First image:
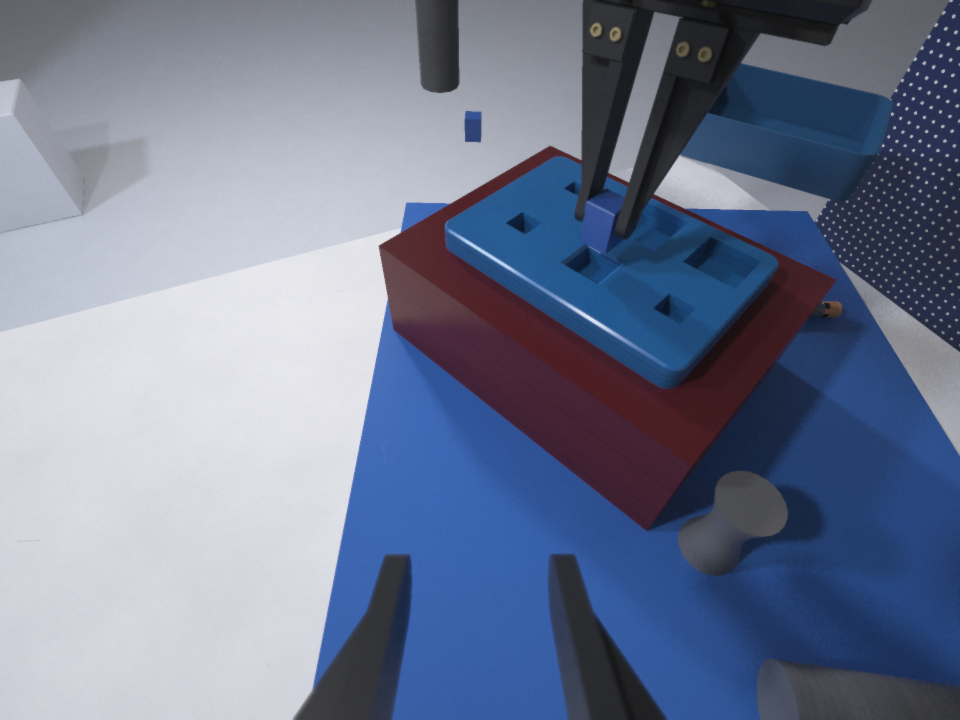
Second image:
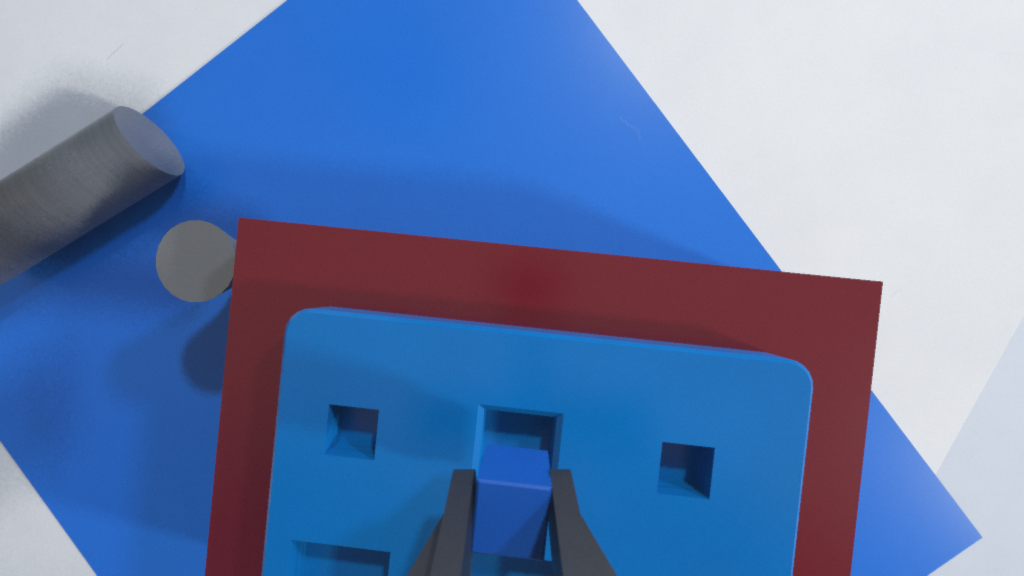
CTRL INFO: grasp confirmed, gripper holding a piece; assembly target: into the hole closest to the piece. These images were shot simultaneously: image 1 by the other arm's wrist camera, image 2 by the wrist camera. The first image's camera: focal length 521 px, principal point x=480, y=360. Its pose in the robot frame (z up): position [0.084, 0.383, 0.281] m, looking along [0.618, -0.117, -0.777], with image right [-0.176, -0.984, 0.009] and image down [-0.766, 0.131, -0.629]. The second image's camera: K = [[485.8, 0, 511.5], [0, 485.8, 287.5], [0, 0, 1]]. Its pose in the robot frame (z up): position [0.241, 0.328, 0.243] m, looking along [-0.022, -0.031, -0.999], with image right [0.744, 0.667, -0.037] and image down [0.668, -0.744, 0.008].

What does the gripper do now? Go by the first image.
Shift the piece 2 mm toward the camera. Then push it straight in.
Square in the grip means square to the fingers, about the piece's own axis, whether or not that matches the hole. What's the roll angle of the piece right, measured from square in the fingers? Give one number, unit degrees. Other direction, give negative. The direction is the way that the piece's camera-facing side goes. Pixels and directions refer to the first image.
-6
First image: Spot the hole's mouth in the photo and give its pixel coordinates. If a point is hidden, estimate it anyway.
x=593, y=262
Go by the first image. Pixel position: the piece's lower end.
x=600, y=241
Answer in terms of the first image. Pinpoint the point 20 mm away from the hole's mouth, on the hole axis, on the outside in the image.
x=601, y=228
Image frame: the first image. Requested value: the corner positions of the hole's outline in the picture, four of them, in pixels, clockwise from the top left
x=565, y=262, x=589, y=244, x=621, y=262, x=598, y=281
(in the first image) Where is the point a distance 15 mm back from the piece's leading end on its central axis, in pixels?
x=607, y=214
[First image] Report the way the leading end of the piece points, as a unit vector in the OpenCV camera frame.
[-0.01, 0.63, 0.78]
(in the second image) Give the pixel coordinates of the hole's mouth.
x=516, y=451
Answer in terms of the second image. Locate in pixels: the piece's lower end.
x=514, y=477
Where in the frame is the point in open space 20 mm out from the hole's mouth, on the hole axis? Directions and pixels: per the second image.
x=514, y=481
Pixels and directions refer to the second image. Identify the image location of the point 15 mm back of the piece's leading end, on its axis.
x=511, y=505
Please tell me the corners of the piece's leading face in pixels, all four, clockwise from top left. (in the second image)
x=488, y=445, x=545, y=452, x=539, y=508, x=482, y=501
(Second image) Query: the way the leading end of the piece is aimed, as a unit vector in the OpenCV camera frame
[0.04, -0.01, 1.00]
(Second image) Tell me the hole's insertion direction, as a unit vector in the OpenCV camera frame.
[0.04, -0.01, 1.00]
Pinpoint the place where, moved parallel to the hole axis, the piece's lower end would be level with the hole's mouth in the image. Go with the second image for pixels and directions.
x=515, y=459
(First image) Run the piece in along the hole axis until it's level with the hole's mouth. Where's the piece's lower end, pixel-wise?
x=596, y=260
